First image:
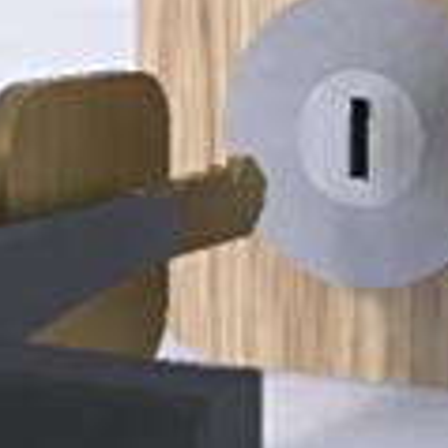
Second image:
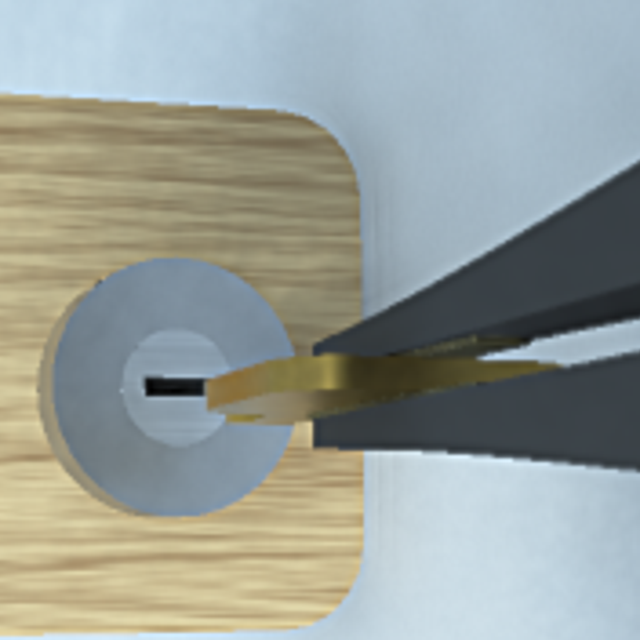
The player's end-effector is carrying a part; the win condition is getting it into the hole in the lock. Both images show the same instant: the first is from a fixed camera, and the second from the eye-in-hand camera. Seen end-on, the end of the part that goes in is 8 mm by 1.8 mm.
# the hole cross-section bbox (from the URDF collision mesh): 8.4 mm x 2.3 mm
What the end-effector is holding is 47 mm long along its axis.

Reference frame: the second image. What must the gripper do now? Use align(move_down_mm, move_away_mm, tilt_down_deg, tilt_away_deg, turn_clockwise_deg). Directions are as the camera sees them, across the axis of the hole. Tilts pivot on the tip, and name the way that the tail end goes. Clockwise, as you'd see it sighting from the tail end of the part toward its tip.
align(-5.4, -2.3, 0, 2, -1)
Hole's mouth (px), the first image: (359, 138)
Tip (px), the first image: (257, 190)
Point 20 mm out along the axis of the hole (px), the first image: (274, 166)
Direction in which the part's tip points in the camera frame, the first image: [0.44, -0.20, 0.88]
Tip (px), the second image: (249, 418)
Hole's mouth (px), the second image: (177, 387)
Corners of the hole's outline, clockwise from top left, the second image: (144, 376), (211, 378), (211, 397), (144, 396)
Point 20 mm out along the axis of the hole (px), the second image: (239, 369)
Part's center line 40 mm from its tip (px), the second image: (404, 383)
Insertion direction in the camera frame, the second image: [-0.24, 0.02, 0.97]
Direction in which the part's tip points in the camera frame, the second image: [-0.20, 0.02, 0.98]
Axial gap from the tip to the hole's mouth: 13.9 mm
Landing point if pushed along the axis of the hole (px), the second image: (206, 426)
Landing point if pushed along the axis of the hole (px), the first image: (316, 170)
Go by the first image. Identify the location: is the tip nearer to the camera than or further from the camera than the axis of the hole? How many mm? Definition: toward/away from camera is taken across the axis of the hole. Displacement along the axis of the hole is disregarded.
Further, 5.7 mm
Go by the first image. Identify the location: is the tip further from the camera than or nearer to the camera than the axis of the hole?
Further
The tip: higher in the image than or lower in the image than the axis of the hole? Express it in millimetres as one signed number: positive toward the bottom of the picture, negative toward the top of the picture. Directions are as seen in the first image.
+1.7
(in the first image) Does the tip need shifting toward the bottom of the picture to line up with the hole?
No
